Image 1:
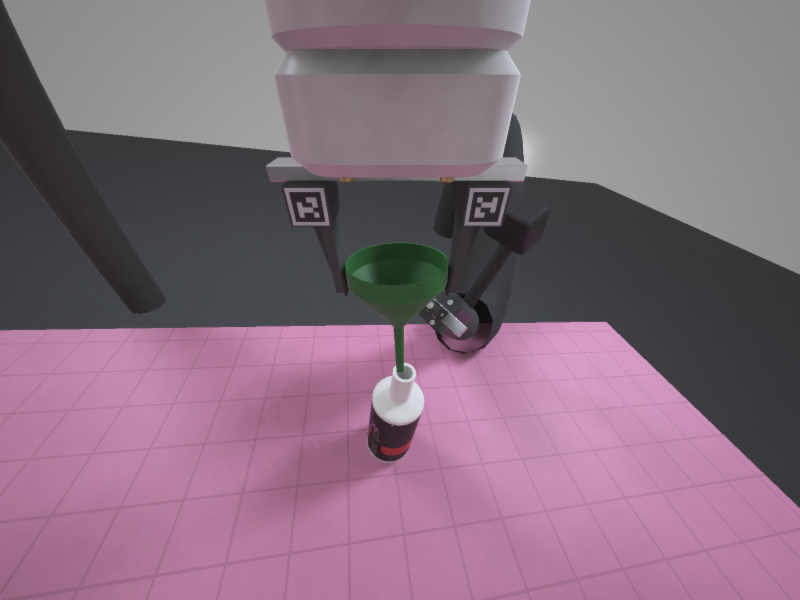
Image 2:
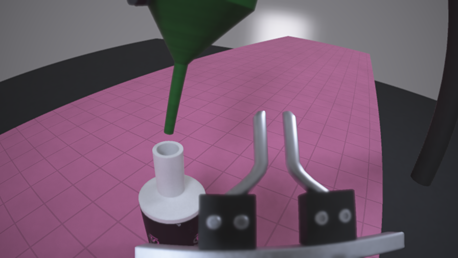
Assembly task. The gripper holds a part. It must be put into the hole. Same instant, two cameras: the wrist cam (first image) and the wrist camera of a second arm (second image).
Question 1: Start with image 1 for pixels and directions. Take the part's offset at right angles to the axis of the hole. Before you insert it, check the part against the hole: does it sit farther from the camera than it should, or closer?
Closer

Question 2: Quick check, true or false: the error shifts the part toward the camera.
True

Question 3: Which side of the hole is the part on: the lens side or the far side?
the lens side

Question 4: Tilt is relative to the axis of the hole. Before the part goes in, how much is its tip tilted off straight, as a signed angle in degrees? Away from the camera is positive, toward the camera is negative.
-5°

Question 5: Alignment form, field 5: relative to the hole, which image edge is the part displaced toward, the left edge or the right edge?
Left edge

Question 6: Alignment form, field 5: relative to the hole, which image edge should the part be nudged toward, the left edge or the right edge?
Right edge

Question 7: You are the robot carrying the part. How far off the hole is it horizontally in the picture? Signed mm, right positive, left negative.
-3 mm

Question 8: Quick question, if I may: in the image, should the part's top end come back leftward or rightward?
It should come back 10° rightward.
